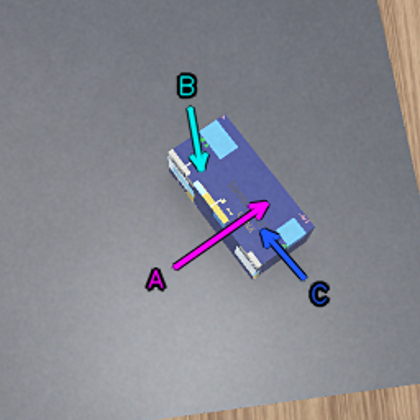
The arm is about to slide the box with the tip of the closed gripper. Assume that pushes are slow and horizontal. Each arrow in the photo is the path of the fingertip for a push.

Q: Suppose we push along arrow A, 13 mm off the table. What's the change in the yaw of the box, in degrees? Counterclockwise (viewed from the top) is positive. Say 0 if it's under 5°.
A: 42
